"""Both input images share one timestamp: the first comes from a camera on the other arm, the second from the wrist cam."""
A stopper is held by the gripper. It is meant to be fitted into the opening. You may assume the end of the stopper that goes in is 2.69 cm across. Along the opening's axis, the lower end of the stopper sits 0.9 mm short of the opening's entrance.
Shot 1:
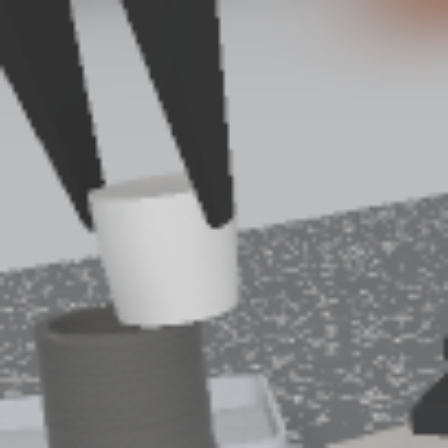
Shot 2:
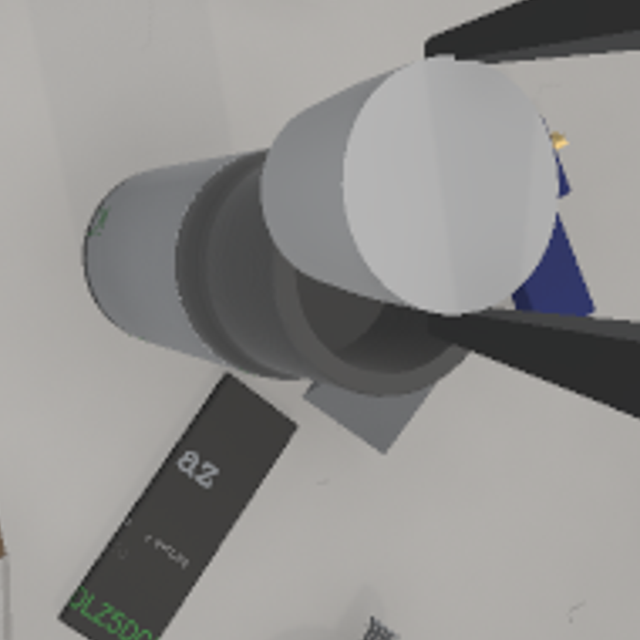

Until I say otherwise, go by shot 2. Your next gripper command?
Tilt the stopper's rear end 3 degrees towards the camera, pivoting on its leading end. Shift the stopper 10.1 mm down in the image and 7.2 mm away from the camera. Then slide it straight in.
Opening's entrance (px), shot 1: (116, 318)
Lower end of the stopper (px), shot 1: (178, 308)
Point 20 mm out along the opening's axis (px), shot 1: (105, 218)
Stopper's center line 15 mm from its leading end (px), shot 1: (167, 234)
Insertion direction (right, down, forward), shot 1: [0.09, 0.99, 0.07]
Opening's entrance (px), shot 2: (391, 269)
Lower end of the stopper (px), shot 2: (344, 192)
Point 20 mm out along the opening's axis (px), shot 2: (473, 274)
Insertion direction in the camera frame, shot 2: [-0.37, 0.04, 0.93]
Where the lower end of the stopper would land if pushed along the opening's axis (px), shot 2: (341, 192)
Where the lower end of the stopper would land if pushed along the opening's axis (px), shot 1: (178, 313)
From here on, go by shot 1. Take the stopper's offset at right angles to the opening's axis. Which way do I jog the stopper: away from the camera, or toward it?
away
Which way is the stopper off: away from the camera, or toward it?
toward
